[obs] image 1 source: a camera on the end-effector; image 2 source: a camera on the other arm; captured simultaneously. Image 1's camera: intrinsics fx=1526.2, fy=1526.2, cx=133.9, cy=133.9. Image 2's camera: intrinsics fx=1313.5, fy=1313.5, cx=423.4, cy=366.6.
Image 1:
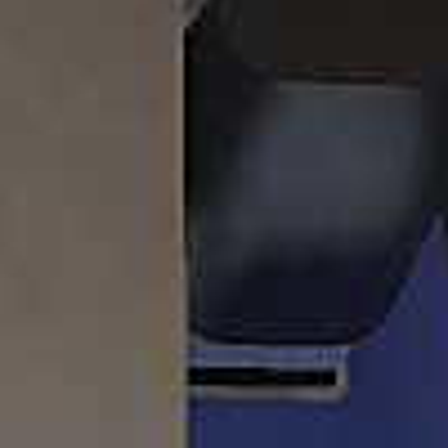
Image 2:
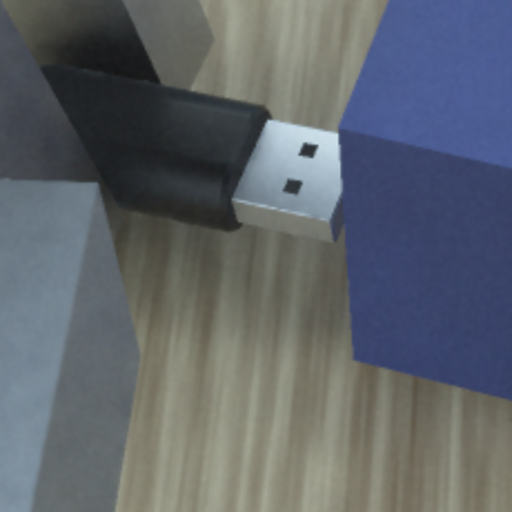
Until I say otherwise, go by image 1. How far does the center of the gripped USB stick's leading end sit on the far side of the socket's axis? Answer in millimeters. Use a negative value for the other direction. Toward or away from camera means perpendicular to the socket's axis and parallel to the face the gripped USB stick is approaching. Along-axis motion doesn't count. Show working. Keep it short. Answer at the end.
Image 1: leading end at [257, 339], socket at [252, 355]
Image 2: leading end at [350, 190], socket at [386, 199]
Let g be the gap along the axis, d the offset away from image 1's camera, and s the offset to the right in image 1
s ≈ 0.0 mm
In image 1 it looks 1.2 mm out along the axis: 0.28 g + 0.96 d = 1.2
In image 2 it looks 4.1 mm out along the axis: 0.98 g - 0.17 d - 0.05 s = 4.1
Solving: g = 4.2 mm, d = 0.0 mm
Answer: 0.0

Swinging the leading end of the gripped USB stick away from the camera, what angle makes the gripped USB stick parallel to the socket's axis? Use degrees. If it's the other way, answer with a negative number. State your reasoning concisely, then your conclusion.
If it were straight, the gripped USB stick would be seen about 17° from end-on
It's seen about 21° from end-on
Its rear end leans 21 - 17 = 4° further from the camera, so its leading end points nearer to the camera
Answer: 4

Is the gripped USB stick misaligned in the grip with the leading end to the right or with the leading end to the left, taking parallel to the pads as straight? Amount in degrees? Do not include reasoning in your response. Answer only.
0°
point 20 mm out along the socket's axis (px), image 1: [278, 268]
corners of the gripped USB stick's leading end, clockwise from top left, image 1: [174, 308], [339, 312], [341, 371], [174, 367]
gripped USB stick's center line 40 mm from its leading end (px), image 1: [339, 56]
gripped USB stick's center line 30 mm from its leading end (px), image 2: [107, 139]
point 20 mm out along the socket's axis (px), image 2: [217, 159]
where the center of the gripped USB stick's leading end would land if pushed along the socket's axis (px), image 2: [386, 199]
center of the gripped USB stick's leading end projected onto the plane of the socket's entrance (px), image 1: [253, 355]

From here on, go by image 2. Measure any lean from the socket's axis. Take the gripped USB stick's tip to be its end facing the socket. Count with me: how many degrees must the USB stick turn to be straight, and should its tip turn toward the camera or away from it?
4 degrees, away from the camera.

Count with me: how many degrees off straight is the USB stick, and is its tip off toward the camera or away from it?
4 degrees, toward the camera.
